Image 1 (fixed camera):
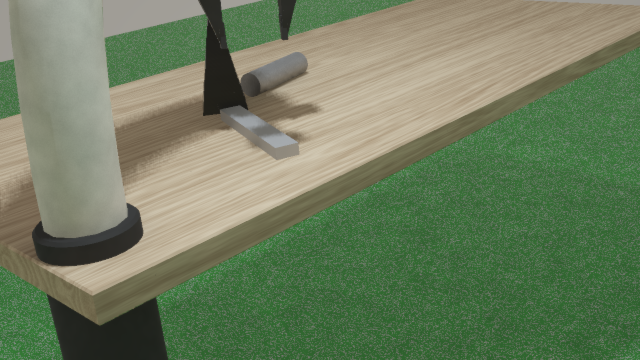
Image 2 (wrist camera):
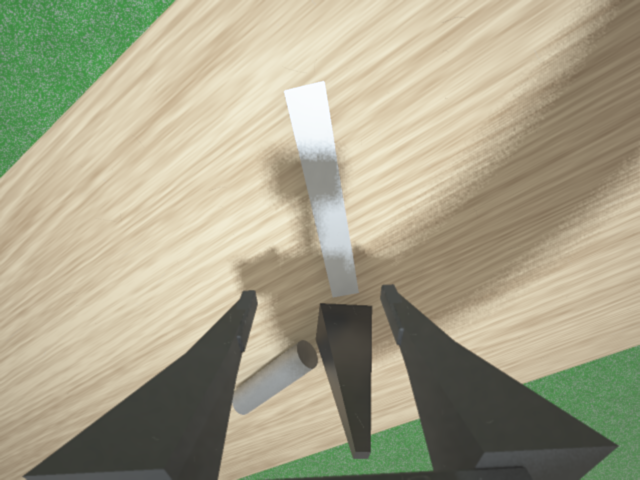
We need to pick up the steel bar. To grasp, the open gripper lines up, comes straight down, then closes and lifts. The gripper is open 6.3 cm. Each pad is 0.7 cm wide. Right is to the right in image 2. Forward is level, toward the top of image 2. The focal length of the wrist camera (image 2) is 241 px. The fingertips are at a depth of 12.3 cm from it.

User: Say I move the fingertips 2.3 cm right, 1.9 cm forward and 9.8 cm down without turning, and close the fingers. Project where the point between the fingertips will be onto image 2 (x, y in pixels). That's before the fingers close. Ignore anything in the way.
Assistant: [343, 197]

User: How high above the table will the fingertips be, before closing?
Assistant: 0.7 cm

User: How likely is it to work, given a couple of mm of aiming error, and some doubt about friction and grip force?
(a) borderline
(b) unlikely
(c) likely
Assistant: c

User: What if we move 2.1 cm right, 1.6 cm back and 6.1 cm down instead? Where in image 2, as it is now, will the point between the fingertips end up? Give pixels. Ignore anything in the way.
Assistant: [344, 256]

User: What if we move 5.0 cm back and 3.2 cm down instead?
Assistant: [317, 318]

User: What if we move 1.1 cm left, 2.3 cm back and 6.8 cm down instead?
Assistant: [302, 260]

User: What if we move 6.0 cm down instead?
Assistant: [316, 239]

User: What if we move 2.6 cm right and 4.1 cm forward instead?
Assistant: [379, 219]

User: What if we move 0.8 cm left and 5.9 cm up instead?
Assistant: [295, 430]

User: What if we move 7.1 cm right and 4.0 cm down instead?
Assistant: [423, 251]
